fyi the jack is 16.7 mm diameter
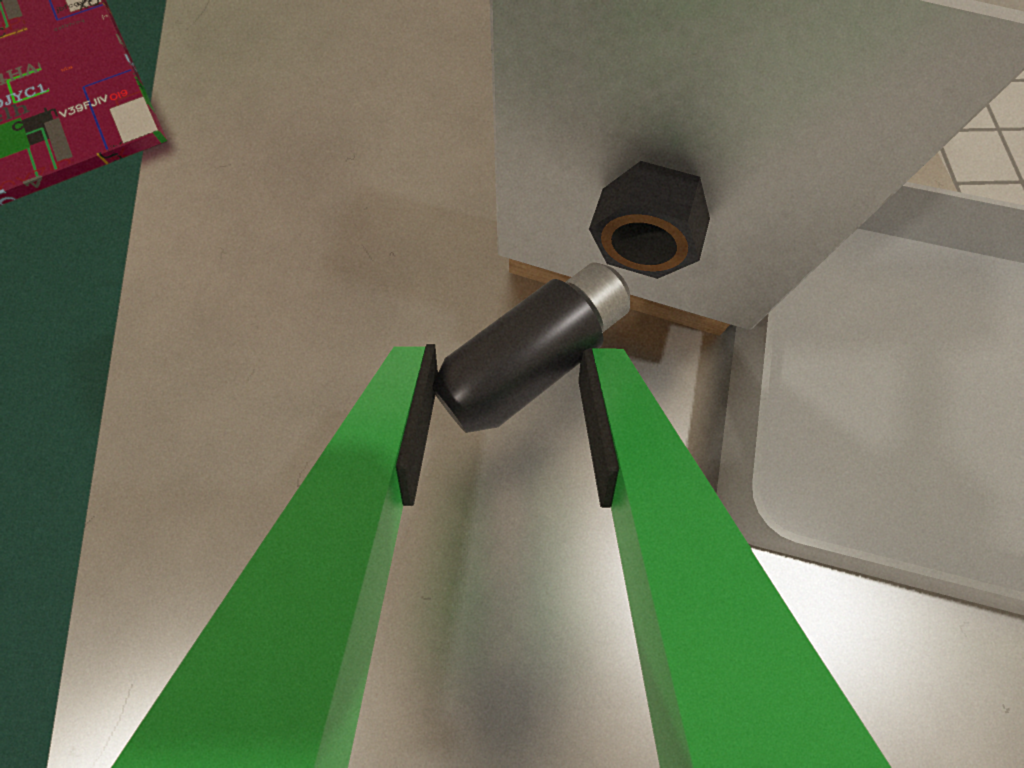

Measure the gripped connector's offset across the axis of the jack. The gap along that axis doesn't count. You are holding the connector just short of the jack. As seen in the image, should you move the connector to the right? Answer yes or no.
Yes
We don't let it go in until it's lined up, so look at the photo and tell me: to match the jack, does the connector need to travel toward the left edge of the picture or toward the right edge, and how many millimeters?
Toward the right edge, 4.2 mm
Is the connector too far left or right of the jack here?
left
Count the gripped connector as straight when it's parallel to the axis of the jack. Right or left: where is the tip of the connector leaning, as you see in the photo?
right
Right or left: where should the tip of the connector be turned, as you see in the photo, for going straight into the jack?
left
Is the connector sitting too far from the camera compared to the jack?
Yes
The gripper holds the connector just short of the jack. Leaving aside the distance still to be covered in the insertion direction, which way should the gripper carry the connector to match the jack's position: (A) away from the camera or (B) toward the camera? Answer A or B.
B
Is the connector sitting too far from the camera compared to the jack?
Yes
